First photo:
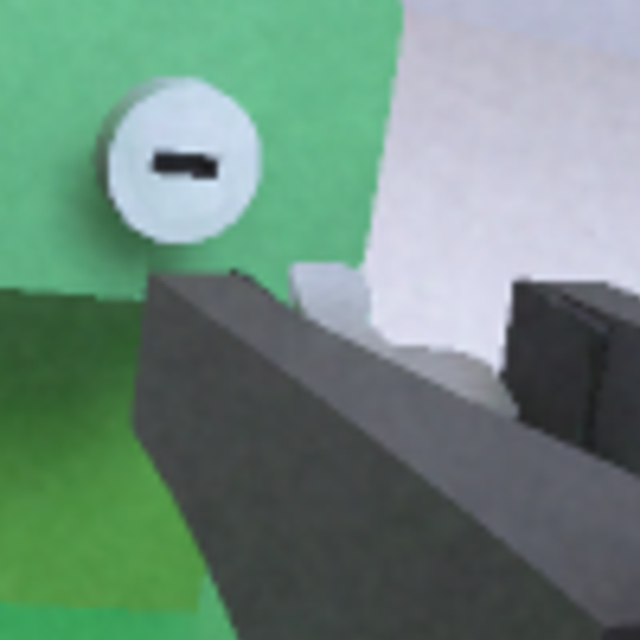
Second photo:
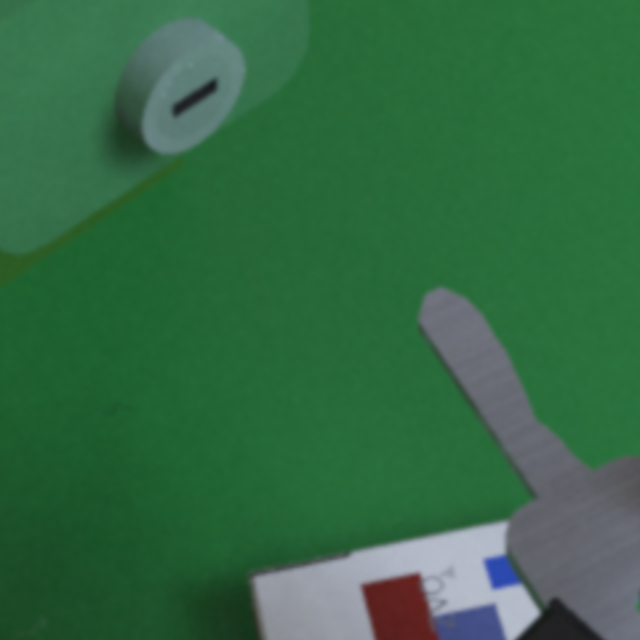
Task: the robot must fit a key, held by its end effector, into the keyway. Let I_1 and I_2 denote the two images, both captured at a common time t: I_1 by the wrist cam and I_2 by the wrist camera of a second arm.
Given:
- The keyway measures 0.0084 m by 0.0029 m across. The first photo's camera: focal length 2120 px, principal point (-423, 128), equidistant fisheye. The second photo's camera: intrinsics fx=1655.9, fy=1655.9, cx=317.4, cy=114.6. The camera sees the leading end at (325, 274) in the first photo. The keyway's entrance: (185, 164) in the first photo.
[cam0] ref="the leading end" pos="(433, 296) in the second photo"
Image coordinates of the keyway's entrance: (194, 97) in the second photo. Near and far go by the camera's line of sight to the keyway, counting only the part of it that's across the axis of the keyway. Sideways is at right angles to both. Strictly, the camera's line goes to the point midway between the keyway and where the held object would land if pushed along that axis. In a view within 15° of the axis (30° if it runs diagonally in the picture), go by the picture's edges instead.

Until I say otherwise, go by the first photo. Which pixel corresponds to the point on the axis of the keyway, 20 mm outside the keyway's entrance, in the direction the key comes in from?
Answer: (237, 202)

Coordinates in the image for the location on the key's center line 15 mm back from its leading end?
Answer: (339, 311)

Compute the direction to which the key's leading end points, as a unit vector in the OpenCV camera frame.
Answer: [0.26, -0.16, 0.95]

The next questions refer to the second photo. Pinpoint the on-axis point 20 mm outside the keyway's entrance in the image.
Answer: (287, 173)

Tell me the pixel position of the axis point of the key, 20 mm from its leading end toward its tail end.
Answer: (514, 412)

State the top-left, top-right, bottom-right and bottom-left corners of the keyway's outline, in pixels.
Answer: (171, 105), (216, 76), (217, 90), (172, 119)

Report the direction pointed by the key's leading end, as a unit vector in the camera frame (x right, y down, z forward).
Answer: [-0.45, -0.64, 0.62]

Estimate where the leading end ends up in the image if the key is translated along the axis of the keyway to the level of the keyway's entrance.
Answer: (195, 101)

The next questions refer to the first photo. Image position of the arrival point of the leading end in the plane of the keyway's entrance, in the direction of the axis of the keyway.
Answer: (183, 171)

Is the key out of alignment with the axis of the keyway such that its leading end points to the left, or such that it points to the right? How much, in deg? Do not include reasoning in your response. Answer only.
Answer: 15.8° right

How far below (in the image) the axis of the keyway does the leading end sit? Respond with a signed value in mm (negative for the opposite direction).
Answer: 1

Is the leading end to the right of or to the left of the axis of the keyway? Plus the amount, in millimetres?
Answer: 0 mm

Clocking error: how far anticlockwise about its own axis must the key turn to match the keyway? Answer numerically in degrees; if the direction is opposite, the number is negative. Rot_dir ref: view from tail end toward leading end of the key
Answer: -3.1

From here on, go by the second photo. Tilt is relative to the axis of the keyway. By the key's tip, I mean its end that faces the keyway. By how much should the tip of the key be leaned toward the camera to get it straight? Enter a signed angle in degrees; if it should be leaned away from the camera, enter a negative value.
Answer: 7.9°

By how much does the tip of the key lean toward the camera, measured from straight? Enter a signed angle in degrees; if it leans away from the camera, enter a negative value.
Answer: -7.9°
